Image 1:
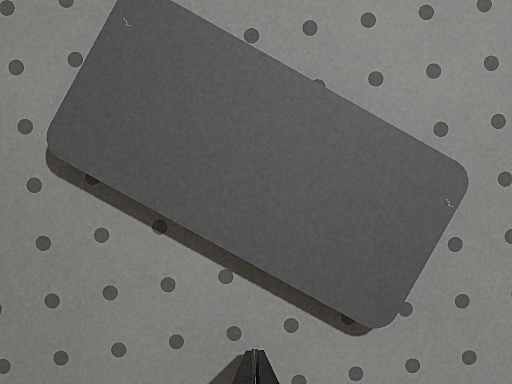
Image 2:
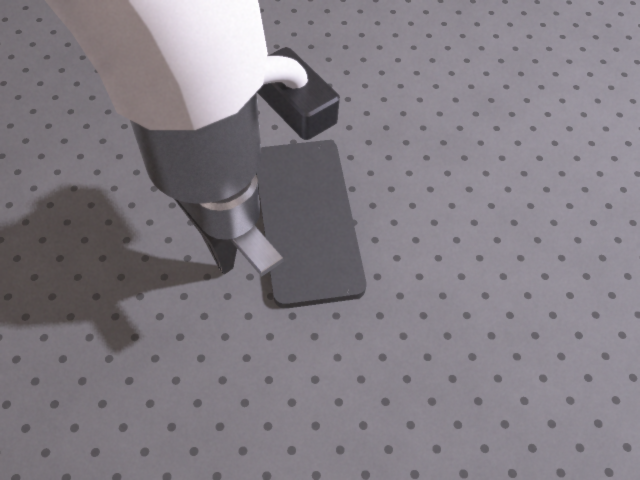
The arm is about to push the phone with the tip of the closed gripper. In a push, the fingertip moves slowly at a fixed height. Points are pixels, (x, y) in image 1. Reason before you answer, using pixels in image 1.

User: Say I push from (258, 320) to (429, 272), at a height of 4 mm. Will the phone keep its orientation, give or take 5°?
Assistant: Center of mass: (259, 160)
Looking along the push, its line passes 57 mm right of the center of mass.
Pushing on the right turns it counterclockwise.
Answer: No.
